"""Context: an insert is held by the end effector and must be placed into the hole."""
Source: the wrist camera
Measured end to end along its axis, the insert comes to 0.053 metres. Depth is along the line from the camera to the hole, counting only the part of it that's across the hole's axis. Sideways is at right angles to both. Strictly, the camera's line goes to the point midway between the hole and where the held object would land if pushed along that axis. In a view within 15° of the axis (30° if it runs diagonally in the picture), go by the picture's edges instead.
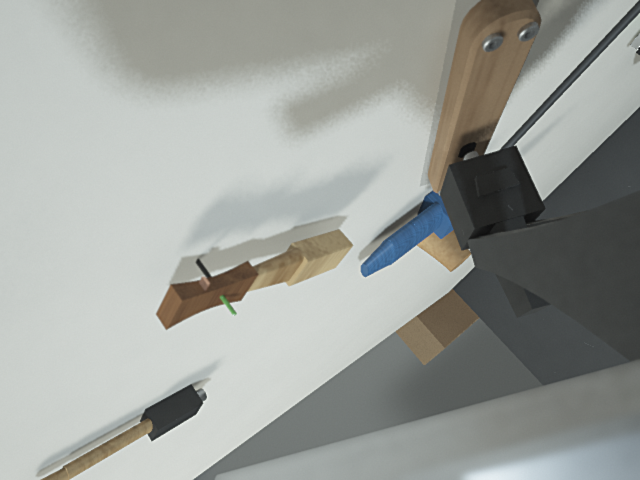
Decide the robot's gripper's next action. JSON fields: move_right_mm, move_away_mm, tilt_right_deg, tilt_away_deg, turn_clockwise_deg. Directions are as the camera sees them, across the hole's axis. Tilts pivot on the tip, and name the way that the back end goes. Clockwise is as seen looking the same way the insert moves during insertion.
{"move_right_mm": 0.2, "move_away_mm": 0.0, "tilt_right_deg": 0, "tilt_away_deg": 0, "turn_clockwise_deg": 0}
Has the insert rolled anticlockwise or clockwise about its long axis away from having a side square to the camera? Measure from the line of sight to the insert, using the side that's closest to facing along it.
clockwise
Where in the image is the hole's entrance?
(467, 150)
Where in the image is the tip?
(469, 157)
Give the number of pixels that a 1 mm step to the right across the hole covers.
3.2
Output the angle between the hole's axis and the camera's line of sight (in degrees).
66
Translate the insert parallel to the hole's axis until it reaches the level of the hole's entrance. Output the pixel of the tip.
(466, 150)
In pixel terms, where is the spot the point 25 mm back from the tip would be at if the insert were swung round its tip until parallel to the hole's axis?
(498, 225)
